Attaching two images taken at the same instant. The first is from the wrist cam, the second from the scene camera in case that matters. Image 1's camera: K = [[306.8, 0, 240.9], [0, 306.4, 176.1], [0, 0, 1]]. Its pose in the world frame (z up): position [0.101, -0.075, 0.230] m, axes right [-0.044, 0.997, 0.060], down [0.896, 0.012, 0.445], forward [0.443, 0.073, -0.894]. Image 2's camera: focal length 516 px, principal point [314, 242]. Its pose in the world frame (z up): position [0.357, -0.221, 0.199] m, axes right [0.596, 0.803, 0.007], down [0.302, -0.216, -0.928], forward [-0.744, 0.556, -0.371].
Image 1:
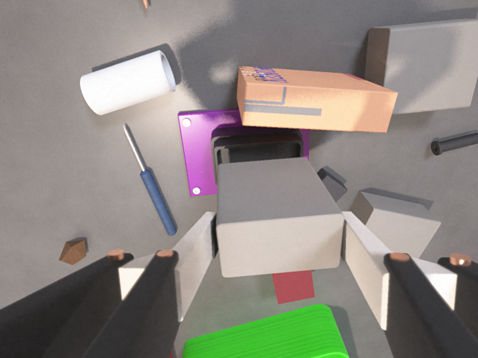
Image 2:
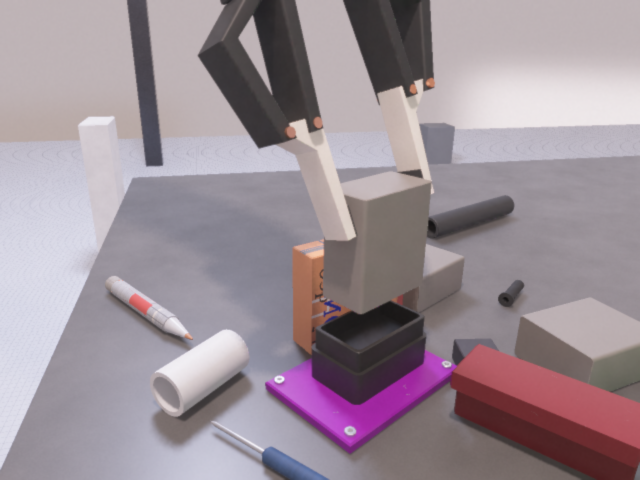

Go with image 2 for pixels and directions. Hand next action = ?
It's lined up and straight, so push it straight in.
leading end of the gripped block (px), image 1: [263, 182]
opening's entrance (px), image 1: [259, 167]
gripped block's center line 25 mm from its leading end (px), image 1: [269, 205]
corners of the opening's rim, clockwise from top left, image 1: [216, 149], [300, 142], [299, 184], [220, 191]
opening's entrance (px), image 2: [371, 321]
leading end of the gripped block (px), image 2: [373, 289]
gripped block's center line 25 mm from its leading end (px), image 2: [376, 245]
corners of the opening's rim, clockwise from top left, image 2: [318, 327], [381, 297], [421, 315], [358, 350]
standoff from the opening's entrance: 19 mm
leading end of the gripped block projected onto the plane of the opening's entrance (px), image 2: [371, 321]
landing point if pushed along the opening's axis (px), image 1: [259, 168]
